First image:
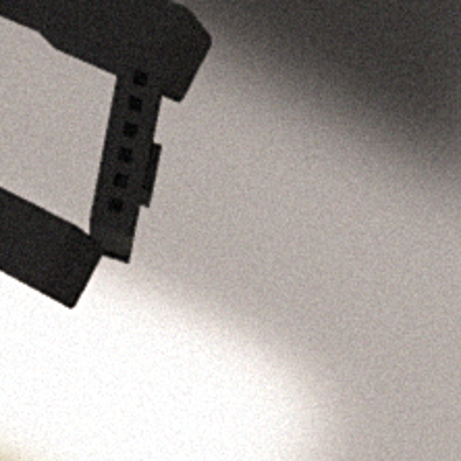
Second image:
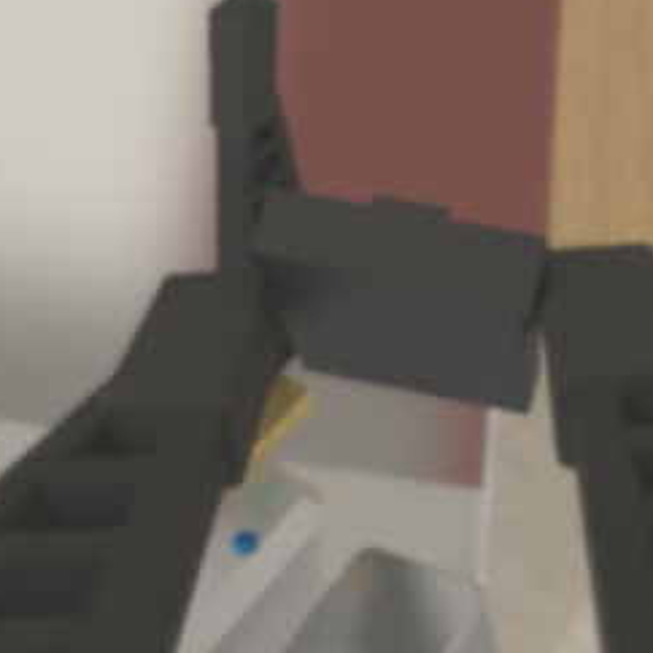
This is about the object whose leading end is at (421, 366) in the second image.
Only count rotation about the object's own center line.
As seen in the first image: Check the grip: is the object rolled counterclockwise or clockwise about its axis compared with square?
counterclockwise
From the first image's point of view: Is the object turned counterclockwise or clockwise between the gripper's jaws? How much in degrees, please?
counterclockwise, 16°
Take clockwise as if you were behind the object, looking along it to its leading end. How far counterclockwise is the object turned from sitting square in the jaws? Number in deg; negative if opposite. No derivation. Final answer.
-16
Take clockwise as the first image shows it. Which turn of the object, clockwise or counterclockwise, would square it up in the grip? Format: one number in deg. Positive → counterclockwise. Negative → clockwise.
-16
